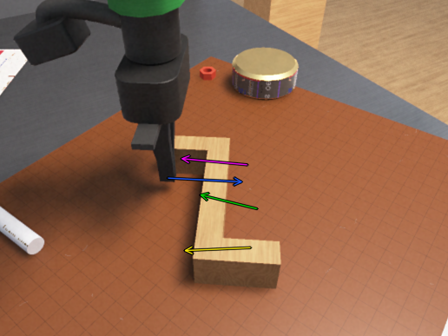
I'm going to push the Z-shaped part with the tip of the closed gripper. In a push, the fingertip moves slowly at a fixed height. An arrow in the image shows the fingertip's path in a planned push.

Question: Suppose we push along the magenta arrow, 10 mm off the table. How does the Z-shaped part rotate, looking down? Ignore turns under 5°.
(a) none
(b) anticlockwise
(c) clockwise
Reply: b
